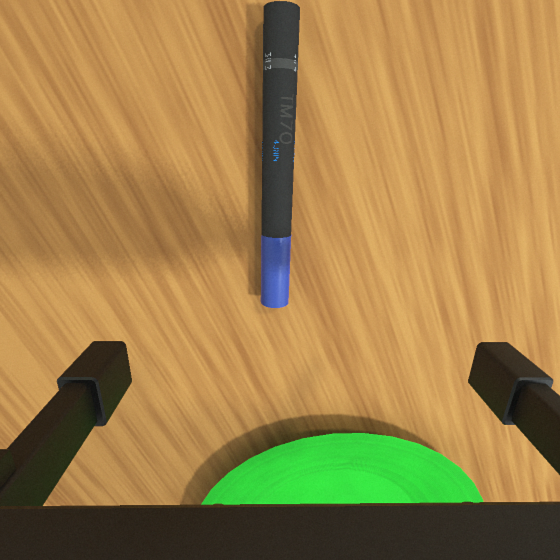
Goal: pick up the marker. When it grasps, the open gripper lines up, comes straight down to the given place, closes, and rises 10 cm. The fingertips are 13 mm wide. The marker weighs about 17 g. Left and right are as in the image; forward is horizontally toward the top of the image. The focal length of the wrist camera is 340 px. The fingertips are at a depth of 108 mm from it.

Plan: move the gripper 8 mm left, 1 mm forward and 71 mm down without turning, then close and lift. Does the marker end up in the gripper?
No

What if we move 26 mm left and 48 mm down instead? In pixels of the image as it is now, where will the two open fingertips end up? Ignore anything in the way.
(114, 300) and (357, 301)

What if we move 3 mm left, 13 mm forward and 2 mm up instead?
(110, 329) and (473, 330)
